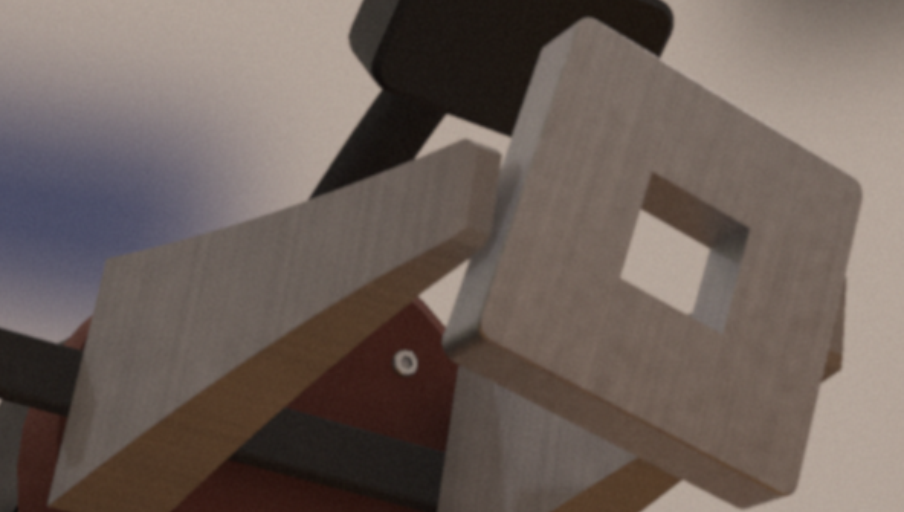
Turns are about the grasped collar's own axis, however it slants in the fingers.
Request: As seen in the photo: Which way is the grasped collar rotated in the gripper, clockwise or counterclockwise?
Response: Clockwise
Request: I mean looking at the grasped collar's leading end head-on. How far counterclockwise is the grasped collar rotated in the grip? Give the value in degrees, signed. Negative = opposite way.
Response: -10
